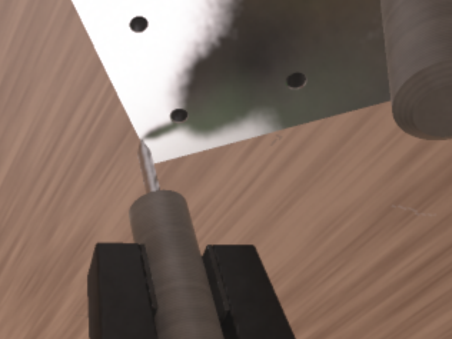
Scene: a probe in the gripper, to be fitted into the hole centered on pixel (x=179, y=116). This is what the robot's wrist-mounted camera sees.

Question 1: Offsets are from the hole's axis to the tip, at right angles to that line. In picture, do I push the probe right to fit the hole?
Yes
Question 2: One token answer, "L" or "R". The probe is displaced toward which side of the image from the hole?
L
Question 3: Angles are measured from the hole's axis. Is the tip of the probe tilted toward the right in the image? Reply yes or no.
no
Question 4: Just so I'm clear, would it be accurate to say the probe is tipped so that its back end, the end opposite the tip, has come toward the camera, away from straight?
No
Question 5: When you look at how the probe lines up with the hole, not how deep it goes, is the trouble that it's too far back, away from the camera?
Yes
